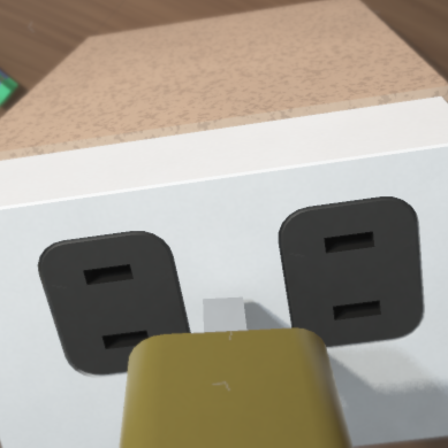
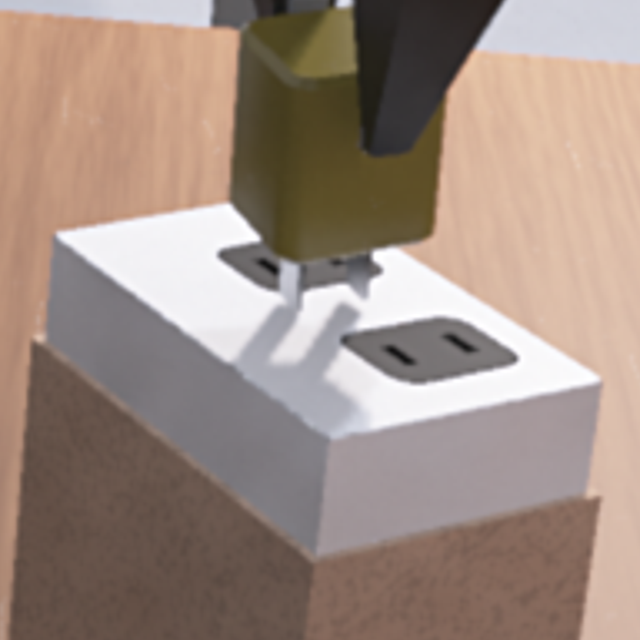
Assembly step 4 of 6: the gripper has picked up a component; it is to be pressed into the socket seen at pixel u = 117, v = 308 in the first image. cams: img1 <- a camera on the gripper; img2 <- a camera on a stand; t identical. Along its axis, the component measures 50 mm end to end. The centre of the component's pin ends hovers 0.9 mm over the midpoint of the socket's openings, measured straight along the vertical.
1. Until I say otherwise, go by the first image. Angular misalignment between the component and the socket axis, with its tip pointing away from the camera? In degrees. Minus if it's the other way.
-4
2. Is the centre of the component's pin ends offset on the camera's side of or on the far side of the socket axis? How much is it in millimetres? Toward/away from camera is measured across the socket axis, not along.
Far side, 0.6 mm
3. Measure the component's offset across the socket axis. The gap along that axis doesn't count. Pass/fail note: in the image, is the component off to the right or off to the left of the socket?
Off to the right
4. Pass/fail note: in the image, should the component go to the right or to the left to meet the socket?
To the left
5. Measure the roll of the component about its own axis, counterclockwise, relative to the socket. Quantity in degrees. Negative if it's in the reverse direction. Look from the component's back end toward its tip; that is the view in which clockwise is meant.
-9
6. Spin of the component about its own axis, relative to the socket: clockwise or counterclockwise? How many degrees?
Clockwise, 9°
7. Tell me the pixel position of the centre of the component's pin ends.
(223, 331)
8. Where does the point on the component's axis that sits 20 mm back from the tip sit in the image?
(230, 435)
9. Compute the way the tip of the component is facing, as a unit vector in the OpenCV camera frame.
[-0.08, -0.43, 0.90]
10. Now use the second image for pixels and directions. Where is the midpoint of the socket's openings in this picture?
(299, 262)
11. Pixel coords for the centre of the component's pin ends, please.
(324, 299)
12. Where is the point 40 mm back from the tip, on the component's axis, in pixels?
(340, 92)
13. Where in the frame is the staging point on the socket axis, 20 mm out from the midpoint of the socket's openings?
(311, 158)
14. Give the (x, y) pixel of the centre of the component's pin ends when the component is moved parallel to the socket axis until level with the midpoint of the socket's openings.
(323, 303)
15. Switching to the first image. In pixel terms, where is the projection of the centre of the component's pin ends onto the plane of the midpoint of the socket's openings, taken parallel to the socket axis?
(223, 327)
